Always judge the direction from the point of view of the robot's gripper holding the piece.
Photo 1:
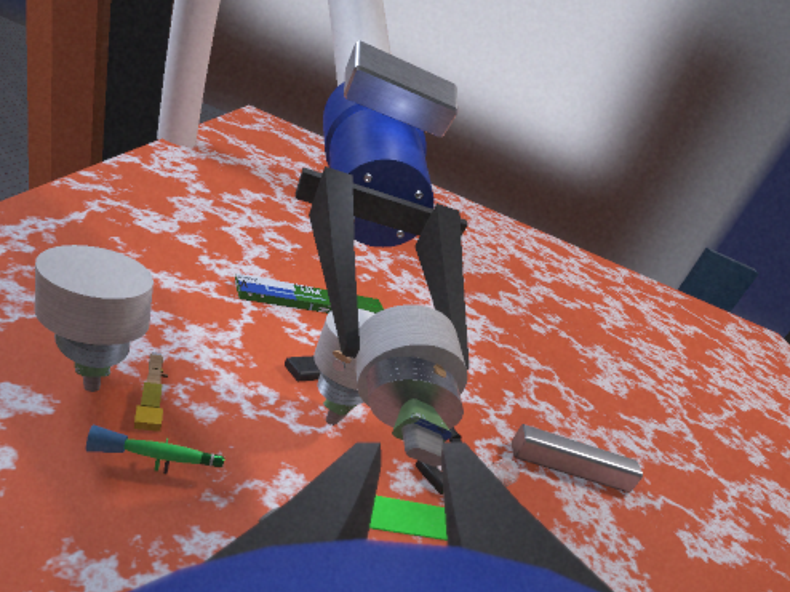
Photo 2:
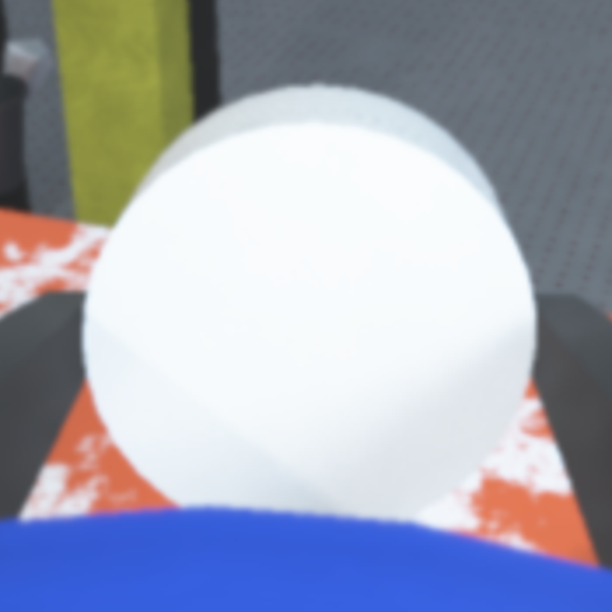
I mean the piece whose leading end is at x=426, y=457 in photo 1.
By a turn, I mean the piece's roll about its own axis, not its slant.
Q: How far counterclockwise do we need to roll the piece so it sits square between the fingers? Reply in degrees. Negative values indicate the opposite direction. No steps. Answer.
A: -19
